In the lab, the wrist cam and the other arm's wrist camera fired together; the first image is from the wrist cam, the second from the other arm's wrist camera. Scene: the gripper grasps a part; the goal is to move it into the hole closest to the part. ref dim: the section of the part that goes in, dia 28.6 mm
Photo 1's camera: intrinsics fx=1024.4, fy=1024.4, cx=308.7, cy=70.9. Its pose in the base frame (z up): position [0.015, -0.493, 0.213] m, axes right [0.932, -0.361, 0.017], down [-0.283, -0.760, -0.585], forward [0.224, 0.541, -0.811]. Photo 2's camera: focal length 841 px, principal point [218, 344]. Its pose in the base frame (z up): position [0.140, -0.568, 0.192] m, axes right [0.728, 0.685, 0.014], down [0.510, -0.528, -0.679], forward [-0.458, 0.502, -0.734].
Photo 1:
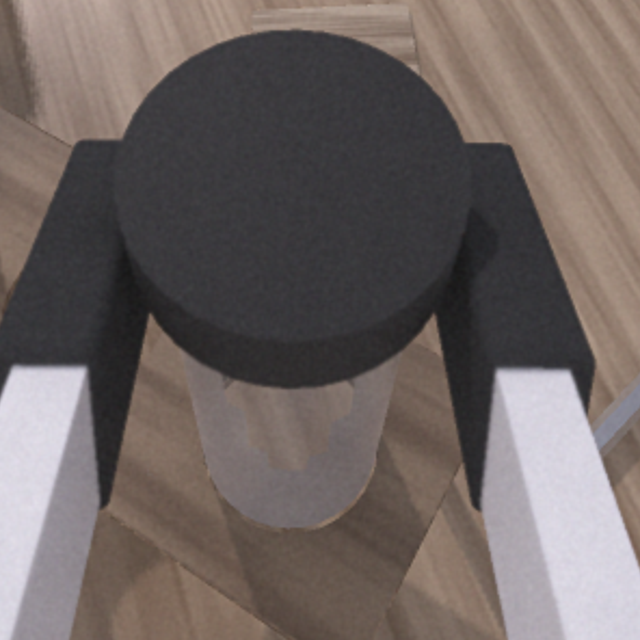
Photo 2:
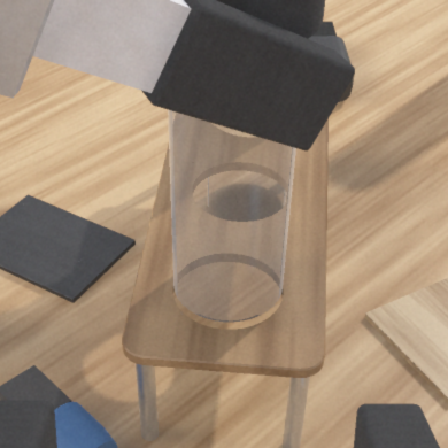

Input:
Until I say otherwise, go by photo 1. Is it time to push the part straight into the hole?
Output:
Yes. It's lined up and straight, so push it straight in.
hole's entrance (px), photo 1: [290, 439]
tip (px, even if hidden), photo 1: [290, 436]
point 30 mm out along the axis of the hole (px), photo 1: [290, 377]
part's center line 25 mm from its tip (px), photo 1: [290, 385]
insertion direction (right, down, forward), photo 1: [-0.02, 0.59, 0.81]
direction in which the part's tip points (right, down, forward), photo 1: [-0.02, 0.59, 0.81]
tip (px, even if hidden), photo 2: [228, 285]
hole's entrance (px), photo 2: [228, 289]
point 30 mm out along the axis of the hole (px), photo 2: [230, 198]
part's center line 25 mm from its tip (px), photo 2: [230, 210]
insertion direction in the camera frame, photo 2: [-0.01, 0.68, 0.73]
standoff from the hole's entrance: 1.3 mm
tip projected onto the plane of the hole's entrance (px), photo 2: [227, 289]
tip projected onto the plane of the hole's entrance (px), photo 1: [290, 439]
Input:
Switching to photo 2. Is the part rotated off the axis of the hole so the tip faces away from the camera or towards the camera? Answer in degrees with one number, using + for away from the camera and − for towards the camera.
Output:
0.1
